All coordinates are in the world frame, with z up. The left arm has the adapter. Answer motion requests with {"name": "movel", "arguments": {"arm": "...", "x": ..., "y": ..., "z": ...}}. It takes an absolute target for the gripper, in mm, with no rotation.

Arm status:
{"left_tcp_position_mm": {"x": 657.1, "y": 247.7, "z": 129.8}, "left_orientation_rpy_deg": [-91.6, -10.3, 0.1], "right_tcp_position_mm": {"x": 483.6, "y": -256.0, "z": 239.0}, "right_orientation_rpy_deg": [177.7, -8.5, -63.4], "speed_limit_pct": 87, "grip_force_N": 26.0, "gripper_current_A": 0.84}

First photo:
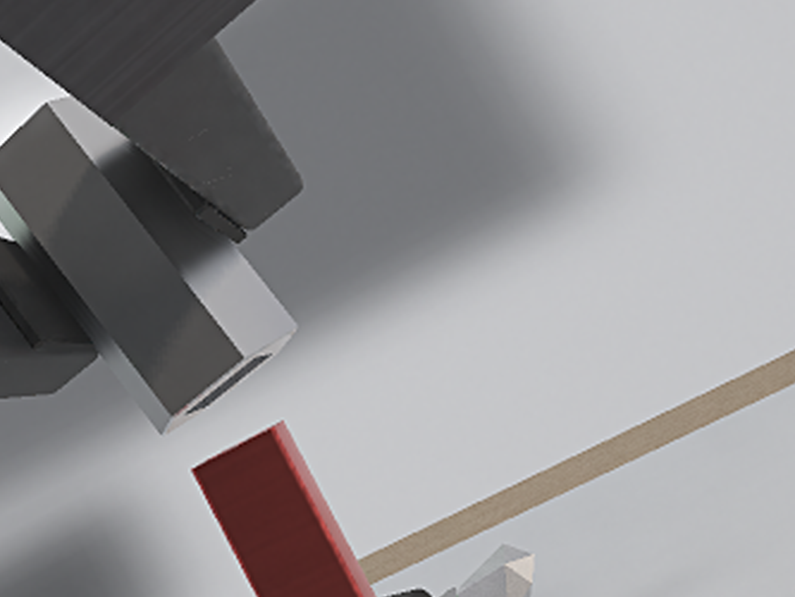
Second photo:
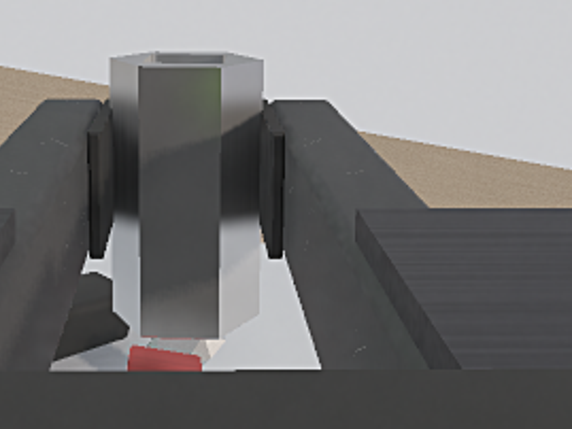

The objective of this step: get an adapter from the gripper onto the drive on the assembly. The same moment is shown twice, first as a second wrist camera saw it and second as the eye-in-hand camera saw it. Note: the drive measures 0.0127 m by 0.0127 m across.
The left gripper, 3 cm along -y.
{"name": "movel", "arguments": {"arm": "left", "x": 657.1, "y": 217.7, "z": 129.8}}
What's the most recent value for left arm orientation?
[-91.6, -10.3, 0.1]
